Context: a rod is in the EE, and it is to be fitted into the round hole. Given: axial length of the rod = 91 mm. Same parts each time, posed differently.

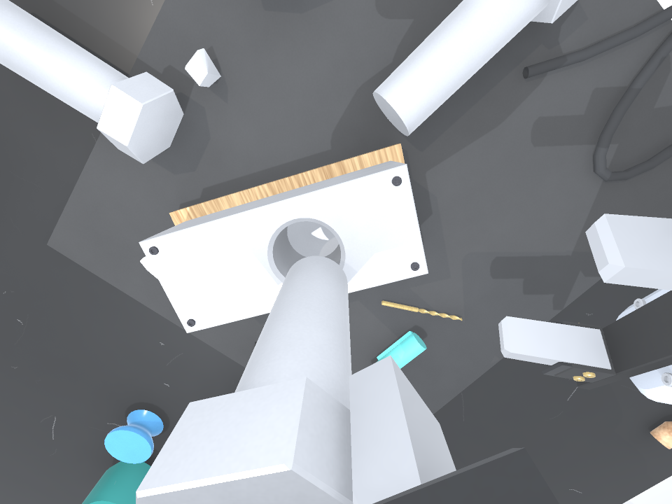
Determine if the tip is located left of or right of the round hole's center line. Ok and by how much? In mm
right, 8 mm
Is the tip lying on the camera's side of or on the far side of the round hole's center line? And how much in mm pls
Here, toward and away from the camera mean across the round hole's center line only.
far side, 8 mm
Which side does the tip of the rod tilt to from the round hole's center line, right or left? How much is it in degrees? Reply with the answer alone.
0°
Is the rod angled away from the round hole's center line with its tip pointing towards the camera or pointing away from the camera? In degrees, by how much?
0°
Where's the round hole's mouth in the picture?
[306, 256]
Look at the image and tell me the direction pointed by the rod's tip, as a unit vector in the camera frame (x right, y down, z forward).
[0.02, -0.33, 0.94]

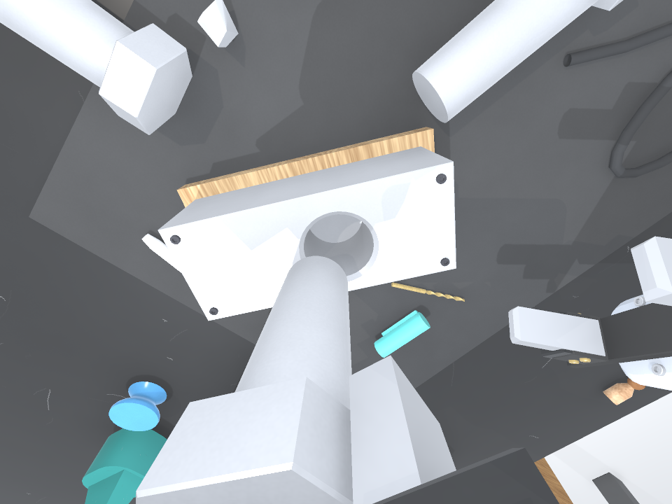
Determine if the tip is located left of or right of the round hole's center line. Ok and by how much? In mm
left, 11 mm
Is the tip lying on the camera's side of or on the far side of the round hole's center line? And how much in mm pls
far side, 12 mm
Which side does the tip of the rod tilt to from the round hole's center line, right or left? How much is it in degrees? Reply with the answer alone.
right, 4°
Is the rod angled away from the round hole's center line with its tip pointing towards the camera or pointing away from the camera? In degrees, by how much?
away, 9°
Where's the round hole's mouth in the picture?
[339, 249]
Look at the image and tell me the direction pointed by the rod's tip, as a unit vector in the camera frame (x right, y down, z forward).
[0.02, -0.33, 0.94]

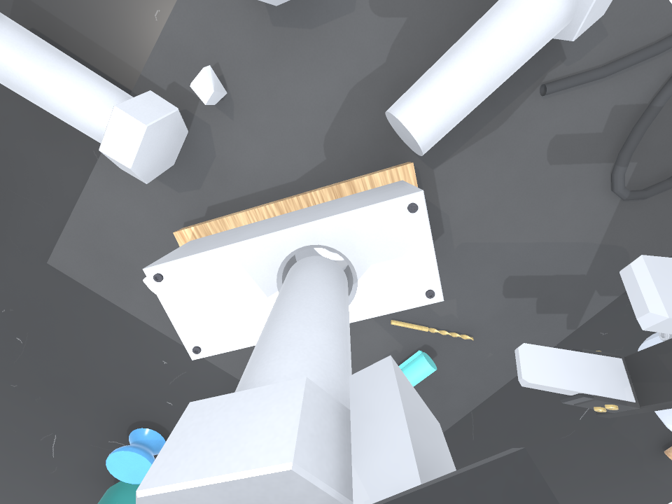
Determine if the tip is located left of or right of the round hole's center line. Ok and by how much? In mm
0 mm
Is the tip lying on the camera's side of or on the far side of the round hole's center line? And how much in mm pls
0 mm
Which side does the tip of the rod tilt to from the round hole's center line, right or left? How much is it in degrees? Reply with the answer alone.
0°
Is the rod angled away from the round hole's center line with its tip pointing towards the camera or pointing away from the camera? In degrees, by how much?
0°
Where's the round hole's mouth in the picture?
[317, 283]
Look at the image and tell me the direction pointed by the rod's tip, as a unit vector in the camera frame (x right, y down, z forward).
[0.02, -0.33, 0.94]

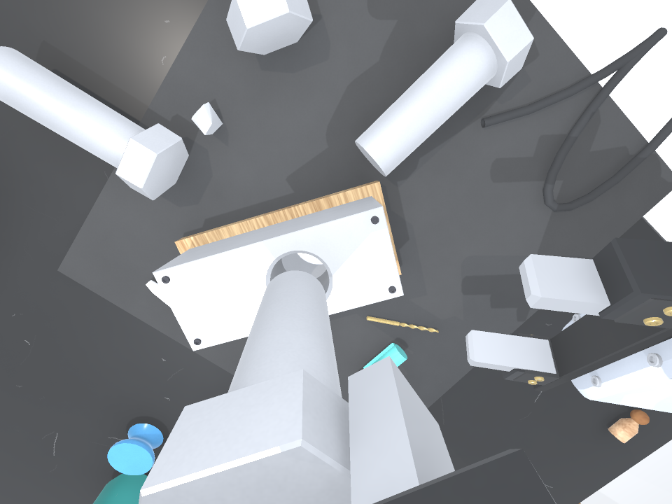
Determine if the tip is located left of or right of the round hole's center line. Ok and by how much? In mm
0 mm
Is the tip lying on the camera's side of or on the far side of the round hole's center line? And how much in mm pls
camera's side, 4 mm
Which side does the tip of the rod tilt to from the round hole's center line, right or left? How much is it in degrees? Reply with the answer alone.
left, 3°
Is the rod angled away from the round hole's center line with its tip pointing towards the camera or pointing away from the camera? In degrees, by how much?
away, 4°
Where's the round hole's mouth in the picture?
[299, 282]
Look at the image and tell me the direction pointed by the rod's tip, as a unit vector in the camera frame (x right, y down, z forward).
[-0.10, -0.25, 0.96]

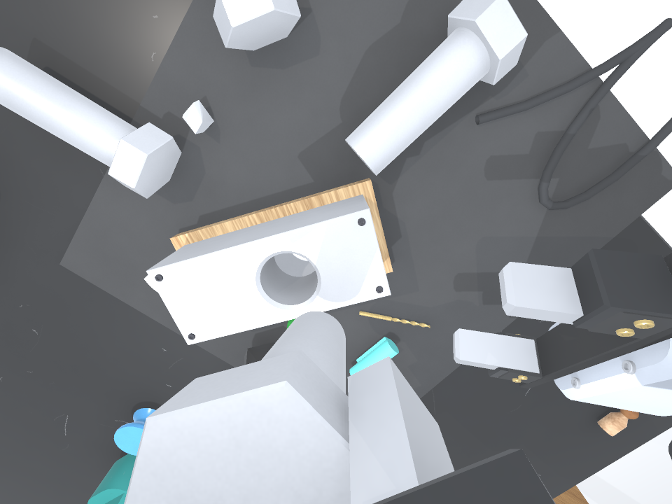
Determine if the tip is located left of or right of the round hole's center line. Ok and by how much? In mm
right, 20 mm
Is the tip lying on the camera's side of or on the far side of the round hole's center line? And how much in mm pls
far side, 9 mm
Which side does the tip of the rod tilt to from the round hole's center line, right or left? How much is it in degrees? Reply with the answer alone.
right, 7°
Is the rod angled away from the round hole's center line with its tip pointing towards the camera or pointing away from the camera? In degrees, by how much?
away, 21°
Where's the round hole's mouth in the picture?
[288, 281]
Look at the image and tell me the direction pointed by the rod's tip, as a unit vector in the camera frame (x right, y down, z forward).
[0.04, 0.01, 1.00]

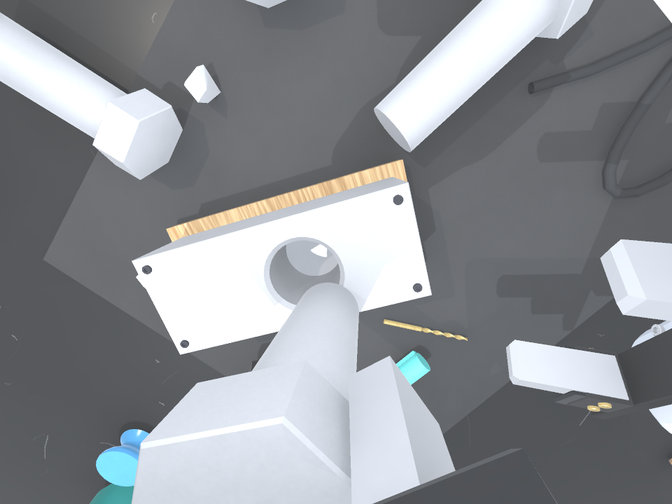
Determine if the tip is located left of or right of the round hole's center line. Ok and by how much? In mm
right, 14 mm
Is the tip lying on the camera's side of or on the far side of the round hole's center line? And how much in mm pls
far side, 13 mm
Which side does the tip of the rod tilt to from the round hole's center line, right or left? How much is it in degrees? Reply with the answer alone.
right, 5°
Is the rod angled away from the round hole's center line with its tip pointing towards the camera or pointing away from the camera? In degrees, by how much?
away, 7°
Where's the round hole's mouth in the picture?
[304, 276]
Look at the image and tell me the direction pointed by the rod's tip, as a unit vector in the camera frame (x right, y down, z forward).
[0.09, -0.16, 0.98]

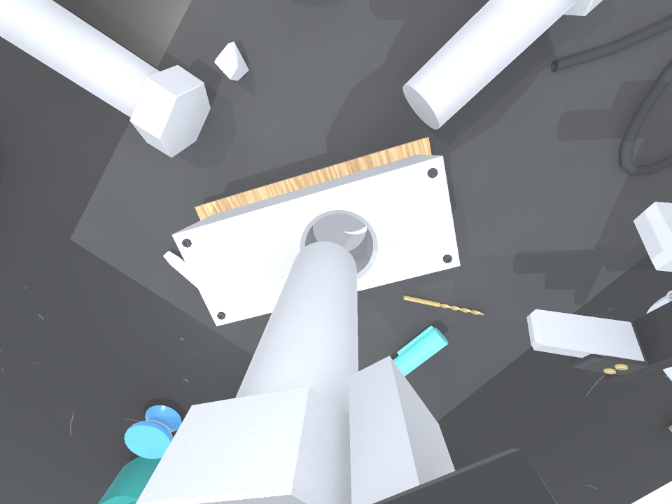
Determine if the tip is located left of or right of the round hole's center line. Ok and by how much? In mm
left, 5 mm
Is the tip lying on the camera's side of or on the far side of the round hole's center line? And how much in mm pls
far side, 6 mm
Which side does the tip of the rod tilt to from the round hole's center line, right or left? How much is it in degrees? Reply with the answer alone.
right, 2°
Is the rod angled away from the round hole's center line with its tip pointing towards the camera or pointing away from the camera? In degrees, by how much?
towards, 5°
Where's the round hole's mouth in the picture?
[339, 248]
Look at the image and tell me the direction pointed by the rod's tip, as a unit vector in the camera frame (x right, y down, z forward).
[0.06, -0.41, 0.91]

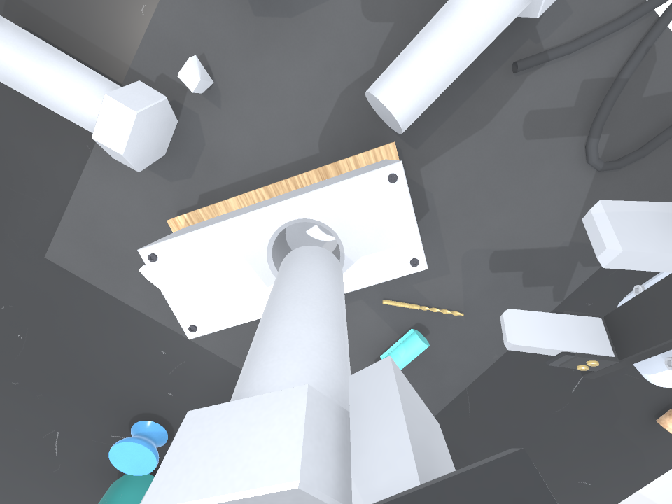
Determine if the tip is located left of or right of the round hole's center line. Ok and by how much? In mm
right, 4 mm
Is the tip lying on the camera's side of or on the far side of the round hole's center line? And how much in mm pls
far side, 3 mm
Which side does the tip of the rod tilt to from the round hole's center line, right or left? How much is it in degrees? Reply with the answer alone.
left, 2°
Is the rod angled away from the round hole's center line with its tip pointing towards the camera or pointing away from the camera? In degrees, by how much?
towards, 4°
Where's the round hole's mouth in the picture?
[305, 256]
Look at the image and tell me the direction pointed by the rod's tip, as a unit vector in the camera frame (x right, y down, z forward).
[-0.01, -0.40, 0.92]
